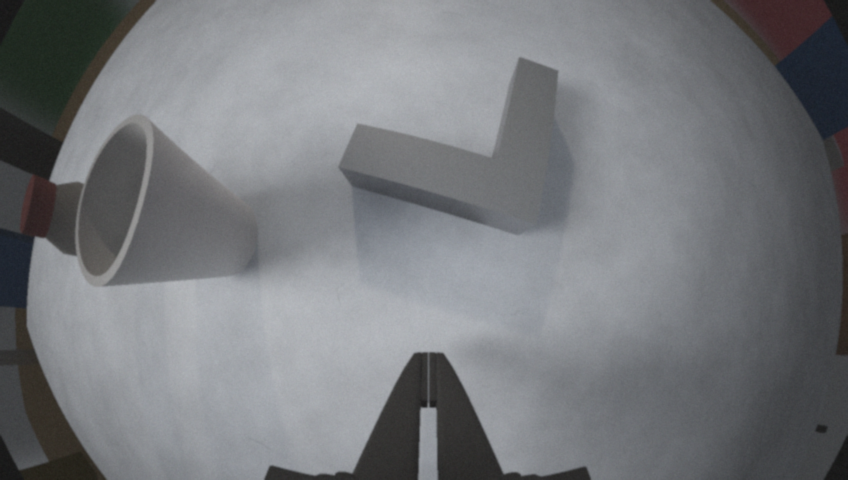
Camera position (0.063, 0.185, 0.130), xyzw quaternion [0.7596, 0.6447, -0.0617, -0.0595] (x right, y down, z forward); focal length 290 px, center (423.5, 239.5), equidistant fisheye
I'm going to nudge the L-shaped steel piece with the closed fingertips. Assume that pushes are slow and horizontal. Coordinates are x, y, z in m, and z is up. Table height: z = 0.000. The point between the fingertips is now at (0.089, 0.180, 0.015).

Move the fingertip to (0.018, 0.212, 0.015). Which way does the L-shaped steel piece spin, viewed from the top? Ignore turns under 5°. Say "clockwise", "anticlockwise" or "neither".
neither

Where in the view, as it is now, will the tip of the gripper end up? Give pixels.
(474, 173)

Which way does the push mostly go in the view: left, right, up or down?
up

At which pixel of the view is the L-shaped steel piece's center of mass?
(481, 151)
